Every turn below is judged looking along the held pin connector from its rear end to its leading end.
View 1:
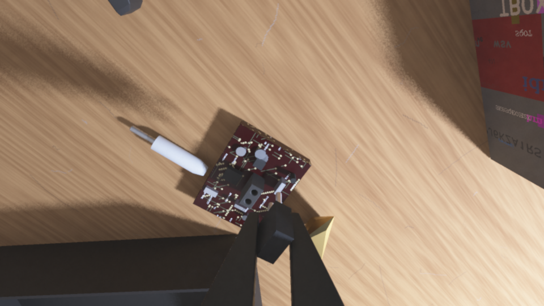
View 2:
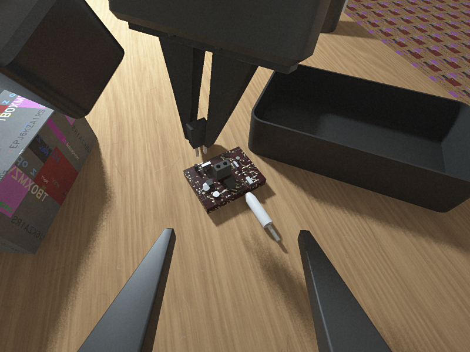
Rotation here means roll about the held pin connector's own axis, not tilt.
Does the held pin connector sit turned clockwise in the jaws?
yes
